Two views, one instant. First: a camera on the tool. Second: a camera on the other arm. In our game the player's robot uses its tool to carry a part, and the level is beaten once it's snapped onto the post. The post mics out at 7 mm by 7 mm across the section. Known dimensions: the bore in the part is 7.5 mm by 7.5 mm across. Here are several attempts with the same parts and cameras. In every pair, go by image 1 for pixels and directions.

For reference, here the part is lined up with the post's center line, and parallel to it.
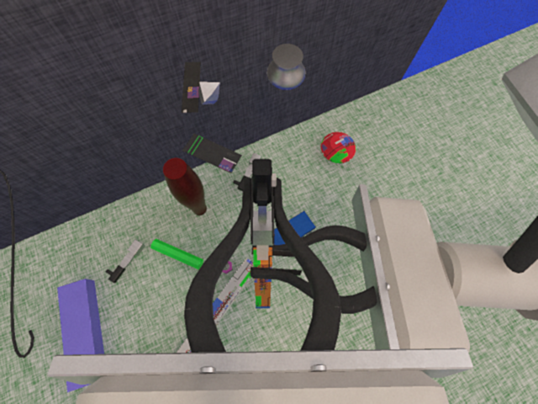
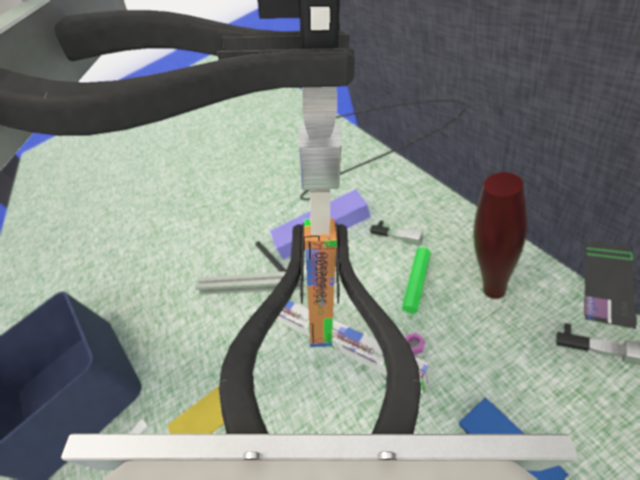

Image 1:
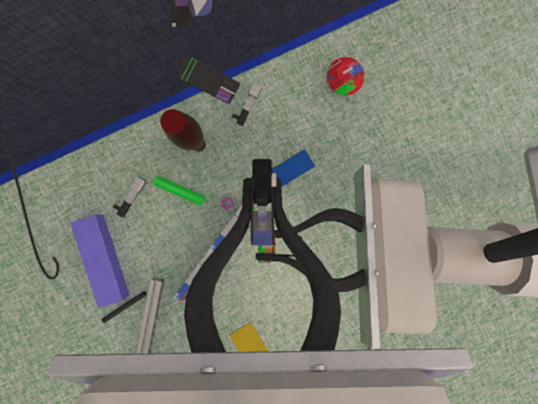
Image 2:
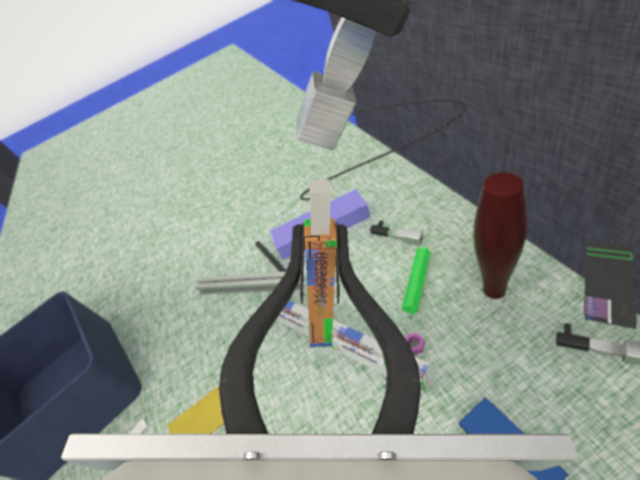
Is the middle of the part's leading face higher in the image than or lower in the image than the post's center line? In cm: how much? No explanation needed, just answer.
Lower, 0.14 cm

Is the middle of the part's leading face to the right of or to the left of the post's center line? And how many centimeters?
Left, 0.38 cm

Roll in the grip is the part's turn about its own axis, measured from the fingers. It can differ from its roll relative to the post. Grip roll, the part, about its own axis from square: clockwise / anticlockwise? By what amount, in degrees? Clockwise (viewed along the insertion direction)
0°

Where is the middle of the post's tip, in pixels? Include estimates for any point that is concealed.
(268, 238)

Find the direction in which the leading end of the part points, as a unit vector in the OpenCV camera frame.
[-0.01, 0.60, 0.80]

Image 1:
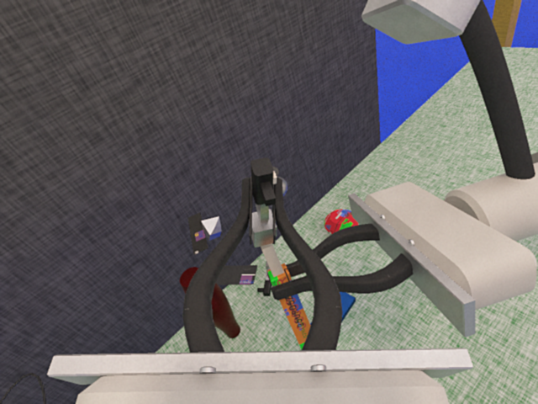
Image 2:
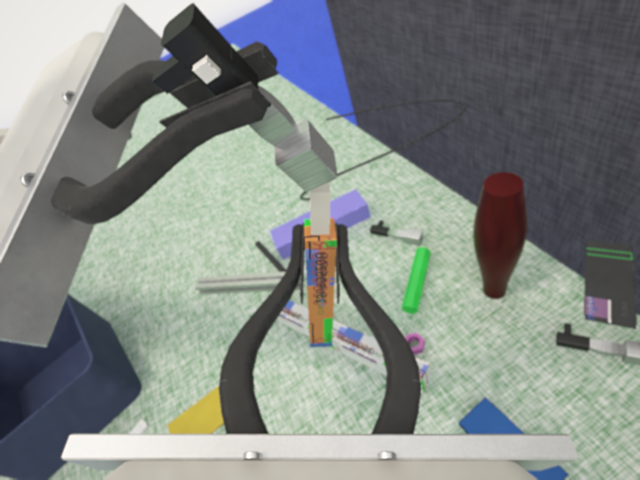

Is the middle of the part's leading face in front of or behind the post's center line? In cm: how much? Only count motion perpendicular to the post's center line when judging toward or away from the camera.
0.00 cm

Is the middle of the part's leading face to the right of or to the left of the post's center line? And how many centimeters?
0.00 cm

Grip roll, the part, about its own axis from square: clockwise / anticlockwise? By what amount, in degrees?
Anticlockwise, 15°

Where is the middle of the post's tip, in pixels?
(266, 244)

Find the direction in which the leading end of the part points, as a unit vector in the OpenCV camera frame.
[-0.01, 0.60, 0.80]
